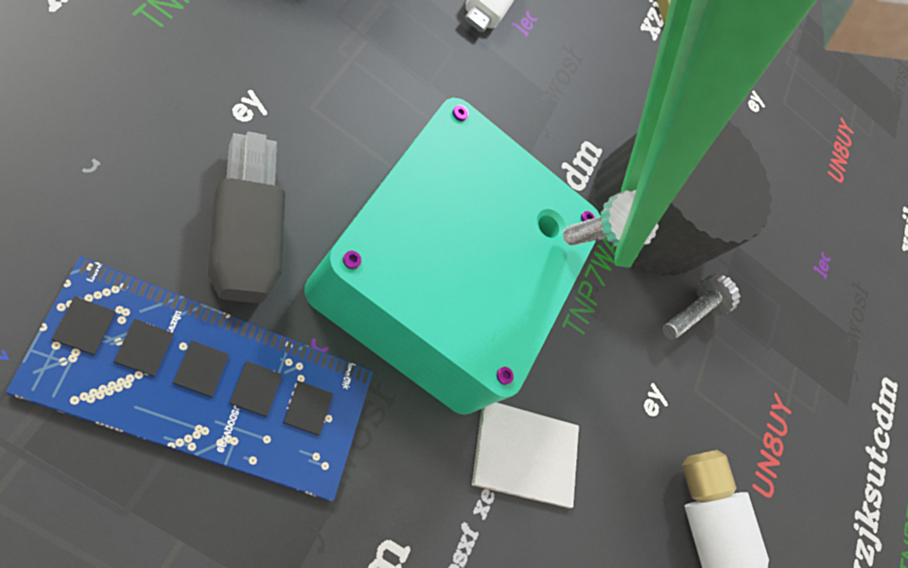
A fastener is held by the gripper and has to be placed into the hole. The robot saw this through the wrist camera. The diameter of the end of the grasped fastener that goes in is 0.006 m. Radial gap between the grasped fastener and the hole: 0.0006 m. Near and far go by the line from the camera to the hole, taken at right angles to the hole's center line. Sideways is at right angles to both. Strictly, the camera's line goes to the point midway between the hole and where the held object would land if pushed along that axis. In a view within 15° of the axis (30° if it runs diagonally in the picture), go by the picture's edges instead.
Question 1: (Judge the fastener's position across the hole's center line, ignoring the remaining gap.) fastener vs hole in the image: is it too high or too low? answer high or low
low

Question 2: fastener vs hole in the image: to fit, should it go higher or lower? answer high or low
high

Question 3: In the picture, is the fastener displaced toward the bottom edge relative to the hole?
Yes

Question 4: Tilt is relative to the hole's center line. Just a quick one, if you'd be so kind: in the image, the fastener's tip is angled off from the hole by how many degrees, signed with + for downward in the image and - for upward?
-10°

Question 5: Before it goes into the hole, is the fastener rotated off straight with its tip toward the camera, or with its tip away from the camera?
It's rotated with its tip away from the camera.

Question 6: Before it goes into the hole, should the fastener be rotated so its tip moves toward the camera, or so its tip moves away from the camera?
It should be rotated so its tip moves toward the camera.
